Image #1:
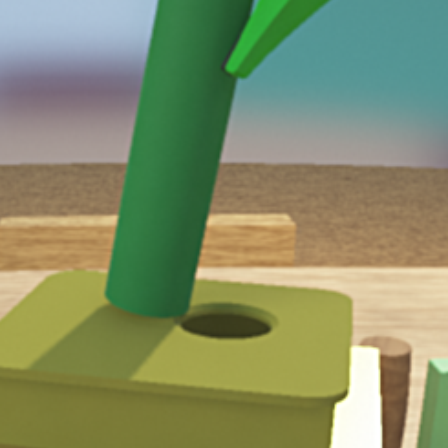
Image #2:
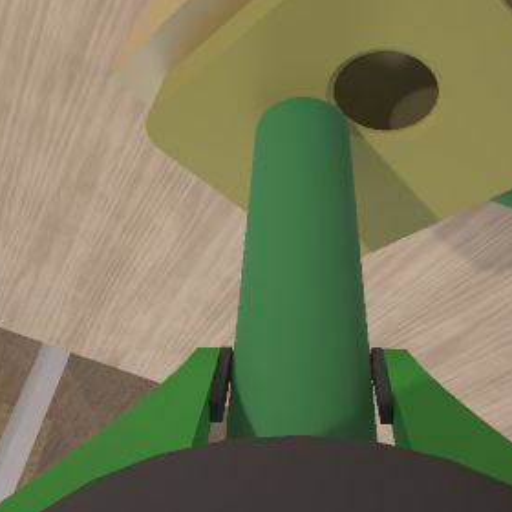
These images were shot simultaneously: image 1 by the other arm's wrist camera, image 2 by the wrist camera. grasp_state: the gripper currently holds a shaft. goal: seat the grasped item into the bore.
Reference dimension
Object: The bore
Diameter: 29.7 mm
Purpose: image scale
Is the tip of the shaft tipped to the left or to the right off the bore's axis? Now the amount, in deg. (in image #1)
9.7° left
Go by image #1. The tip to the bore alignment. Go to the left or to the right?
Right
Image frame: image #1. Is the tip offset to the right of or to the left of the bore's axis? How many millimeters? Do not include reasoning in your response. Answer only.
25.7 mm left
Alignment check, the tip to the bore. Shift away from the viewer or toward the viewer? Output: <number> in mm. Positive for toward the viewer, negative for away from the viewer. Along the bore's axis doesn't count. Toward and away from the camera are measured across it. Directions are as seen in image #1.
10.1
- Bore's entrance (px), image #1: (226, 320)
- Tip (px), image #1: (147, 300)
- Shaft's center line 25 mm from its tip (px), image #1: (160, 228)
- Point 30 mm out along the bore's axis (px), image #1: (229, 228)
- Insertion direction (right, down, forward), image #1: [-0.02, 0.93, 0.37]
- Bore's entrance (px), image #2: (385, 98)
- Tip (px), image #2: (302, 137)
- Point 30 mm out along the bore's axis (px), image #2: (380, 174)
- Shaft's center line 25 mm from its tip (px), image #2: (302, 191)
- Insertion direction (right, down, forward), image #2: [0.14, -0.74, 0.66]
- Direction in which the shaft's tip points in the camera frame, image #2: [0.02, -0.66, 0.75]
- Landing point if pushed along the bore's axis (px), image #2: (303, 131)
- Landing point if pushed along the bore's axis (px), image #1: (146, 307)
